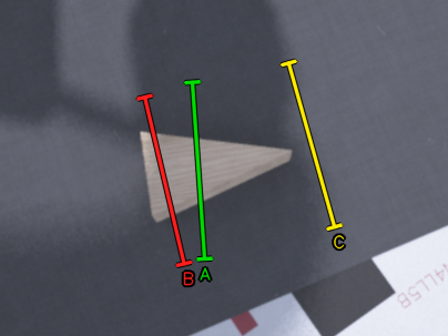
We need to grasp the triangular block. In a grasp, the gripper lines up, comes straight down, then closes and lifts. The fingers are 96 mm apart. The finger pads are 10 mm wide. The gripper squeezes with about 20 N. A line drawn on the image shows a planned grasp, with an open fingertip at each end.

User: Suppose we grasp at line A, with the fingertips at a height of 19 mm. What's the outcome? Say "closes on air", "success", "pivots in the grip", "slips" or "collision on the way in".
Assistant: success
